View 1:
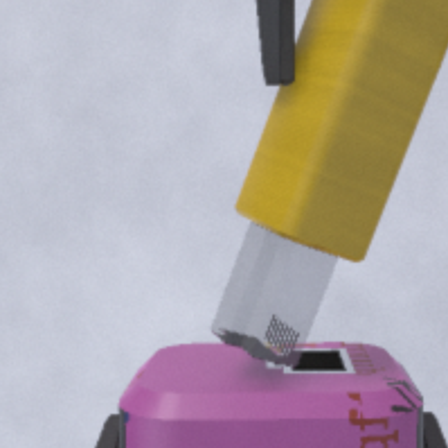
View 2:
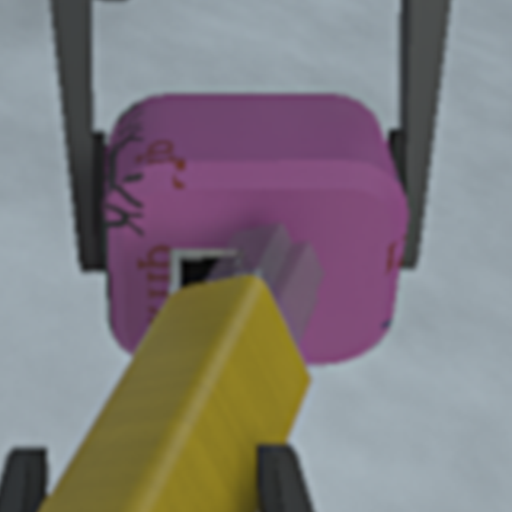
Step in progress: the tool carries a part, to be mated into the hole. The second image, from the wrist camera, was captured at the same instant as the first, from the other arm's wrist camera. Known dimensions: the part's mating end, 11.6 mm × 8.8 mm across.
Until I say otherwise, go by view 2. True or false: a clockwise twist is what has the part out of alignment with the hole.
False
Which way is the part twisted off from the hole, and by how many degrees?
Counterclockwise, 27°
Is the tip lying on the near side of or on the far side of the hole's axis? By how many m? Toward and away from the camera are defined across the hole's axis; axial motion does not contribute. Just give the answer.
0.006 m to the near side
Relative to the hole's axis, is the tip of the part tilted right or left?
right
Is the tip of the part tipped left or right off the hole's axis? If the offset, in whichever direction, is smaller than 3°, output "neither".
right
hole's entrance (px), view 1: (316, 360)
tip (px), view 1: (253, 346)
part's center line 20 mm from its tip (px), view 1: (310, 199)
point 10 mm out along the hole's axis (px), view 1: (316, 288)
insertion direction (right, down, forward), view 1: [0.00, 0.99, 0.15]
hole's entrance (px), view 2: (206, 295)
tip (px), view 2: (277, 264)
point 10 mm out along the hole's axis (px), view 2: (209, 344)
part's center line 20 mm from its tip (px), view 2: (227, 364)
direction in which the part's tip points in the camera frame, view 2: [0.33, -0.54, 0.77]
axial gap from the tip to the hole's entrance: 0.004 m
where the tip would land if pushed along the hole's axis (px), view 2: (274, 248)
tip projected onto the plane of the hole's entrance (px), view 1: (254, 374)
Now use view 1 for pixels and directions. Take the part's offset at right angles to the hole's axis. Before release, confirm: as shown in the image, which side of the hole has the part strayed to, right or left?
Left
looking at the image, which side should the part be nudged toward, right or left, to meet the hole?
right
